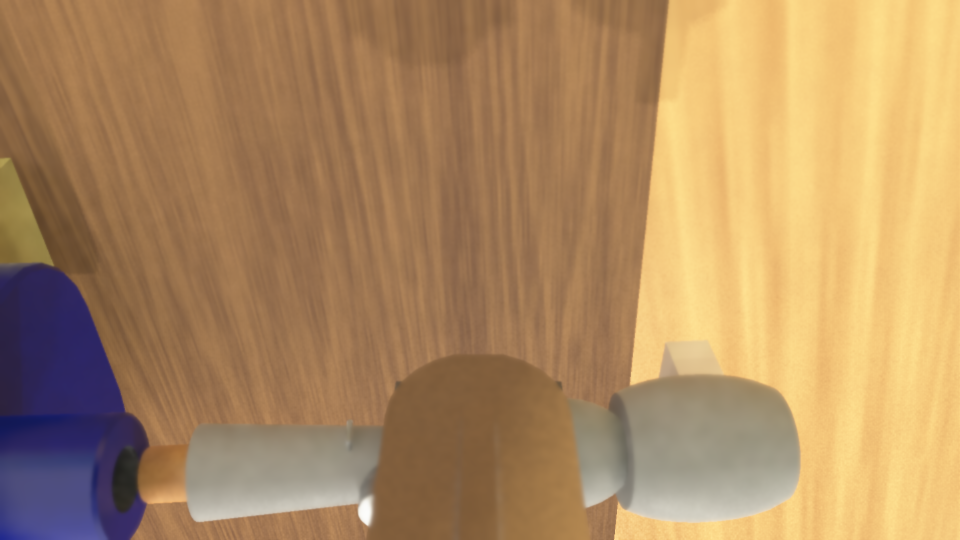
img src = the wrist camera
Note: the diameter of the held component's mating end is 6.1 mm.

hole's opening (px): (126, 479)
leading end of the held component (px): (148, 474)
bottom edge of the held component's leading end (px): (146, 503)
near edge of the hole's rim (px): (111, 479)
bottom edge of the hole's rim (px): (123, 513)
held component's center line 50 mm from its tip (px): (598, 451)
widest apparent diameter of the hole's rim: 68 px
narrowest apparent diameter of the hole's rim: 28 px
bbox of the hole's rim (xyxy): [111, 445, 139, 513]
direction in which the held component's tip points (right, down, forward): [-1.00, 0.04, -0.06]
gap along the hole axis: 0.2 mm
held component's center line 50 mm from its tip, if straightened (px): (600, 459)
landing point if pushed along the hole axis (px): (146, 474)
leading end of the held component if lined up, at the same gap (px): (128, 479)

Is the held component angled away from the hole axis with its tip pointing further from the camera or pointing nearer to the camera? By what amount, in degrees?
nearer, 1 degree

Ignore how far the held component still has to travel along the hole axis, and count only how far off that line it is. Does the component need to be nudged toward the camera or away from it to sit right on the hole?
Toward it

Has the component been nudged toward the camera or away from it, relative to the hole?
Away from it

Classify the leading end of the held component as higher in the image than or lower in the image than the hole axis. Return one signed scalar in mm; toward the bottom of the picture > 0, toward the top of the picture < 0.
-0.4

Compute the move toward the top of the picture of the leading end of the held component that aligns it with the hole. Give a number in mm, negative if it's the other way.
-0.4

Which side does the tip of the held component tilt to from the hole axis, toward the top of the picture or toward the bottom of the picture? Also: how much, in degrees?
down, 1 degree
